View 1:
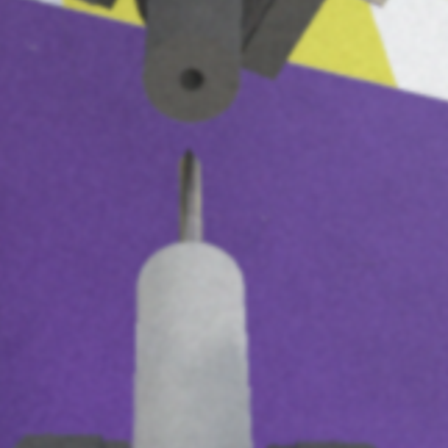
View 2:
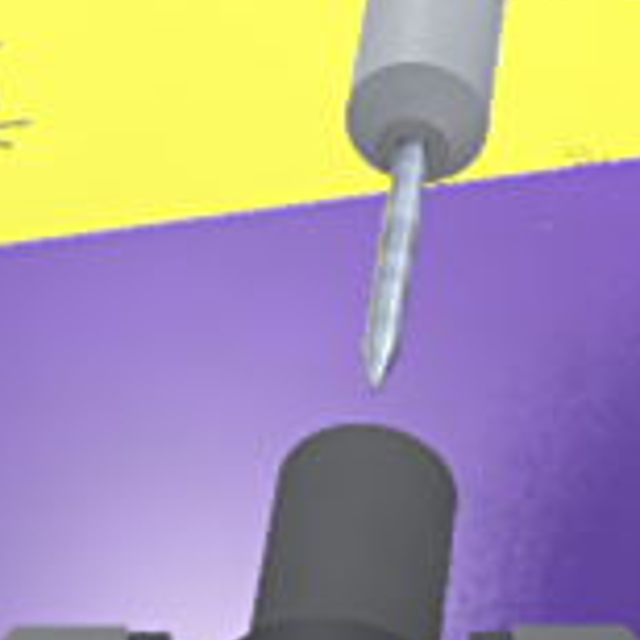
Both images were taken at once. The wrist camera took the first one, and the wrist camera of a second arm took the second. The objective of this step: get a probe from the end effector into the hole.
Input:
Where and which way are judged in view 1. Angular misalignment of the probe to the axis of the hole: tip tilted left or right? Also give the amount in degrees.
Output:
left, 1.7°
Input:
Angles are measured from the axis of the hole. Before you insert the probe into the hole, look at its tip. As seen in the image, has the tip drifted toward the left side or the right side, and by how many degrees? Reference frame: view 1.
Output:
The left side, 1.7 degrees
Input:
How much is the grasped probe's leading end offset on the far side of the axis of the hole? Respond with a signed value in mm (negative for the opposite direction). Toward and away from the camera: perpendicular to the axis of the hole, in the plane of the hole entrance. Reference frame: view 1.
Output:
1.0
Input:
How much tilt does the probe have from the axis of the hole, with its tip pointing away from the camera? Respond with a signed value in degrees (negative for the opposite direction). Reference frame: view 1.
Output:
5.2
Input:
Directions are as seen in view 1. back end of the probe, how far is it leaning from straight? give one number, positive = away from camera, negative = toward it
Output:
-5.2°
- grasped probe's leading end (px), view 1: (188, 149)
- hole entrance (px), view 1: (191, 79)
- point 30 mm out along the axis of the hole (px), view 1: (181, 306)
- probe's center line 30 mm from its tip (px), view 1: (191, 367)
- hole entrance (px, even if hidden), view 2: (366, 494)
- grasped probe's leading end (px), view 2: (374, 390)
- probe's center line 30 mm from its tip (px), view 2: (434, 11)
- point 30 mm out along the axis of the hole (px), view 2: (421, 127)
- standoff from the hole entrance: 8.7 mm
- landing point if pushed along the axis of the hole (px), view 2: (356, 507)
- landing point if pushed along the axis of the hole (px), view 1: (191, 90)
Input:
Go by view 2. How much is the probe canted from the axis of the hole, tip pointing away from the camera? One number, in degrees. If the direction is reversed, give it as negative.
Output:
5.5
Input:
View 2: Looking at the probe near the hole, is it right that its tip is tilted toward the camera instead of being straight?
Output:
No
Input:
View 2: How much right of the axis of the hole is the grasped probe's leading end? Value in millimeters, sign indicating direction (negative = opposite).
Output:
-0.4
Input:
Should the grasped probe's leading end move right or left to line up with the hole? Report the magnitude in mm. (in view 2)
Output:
right, 0.4 mm
